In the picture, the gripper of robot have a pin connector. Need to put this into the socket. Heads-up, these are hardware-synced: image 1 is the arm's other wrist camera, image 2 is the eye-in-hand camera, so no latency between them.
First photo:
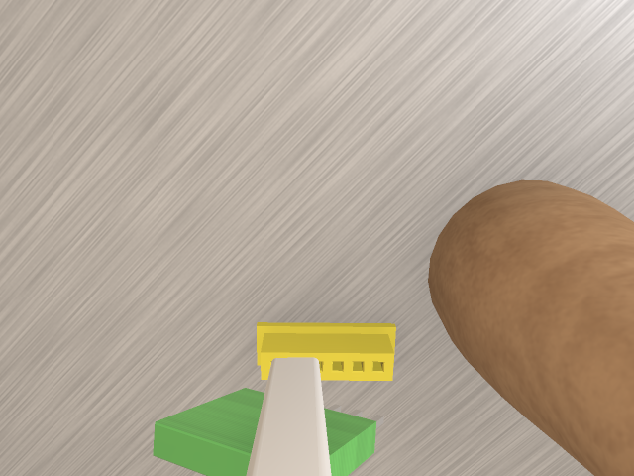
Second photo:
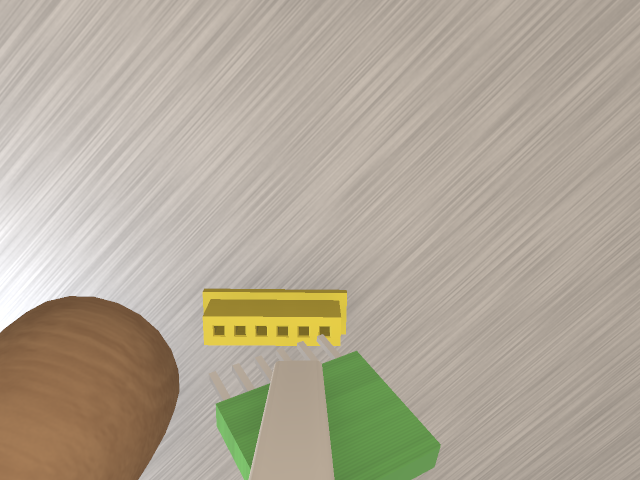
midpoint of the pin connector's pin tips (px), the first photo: (327, 405)
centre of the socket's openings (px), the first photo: (327, 366)
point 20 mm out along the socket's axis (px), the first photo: (330, 415)
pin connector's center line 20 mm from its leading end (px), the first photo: (278, 432)
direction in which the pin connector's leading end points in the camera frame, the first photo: [0.49, 0.02, 0.87]
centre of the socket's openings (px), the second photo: (272, 331)
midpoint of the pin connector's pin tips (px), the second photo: (268, 355)
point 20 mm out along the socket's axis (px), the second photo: (265, 374)
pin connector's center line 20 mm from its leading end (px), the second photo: (316, 422)
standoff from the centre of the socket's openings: 14.4 mm
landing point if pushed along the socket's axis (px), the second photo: (273, 326)
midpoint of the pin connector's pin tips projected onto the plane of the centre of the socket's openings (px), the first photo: (325, 371)
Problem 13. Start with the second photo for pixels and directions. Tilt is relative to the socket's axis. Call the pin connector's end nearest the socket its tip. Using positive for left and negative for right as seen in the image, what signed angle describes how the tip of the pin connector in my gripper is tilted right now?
32°
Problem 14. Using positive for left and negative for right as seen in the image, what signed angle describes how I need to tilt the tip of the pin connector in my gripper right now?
-32°
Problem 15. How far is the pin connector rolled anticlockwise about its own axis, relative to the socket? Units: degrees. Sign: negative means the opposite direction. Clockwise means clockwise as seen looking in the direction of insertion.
1
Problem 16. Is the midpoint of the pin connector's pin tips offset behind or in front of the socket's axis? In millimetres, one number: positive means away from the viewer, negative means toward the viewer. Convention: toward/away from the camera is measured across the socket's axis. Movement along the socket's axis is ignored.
-1.4
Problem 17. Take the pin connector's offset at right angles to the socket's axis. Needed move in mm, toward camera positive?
-1.4 mm
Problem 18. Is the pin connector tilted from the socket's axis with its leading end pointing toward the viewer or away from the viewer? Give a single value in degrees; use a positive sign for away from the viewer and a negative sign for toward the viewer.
-12
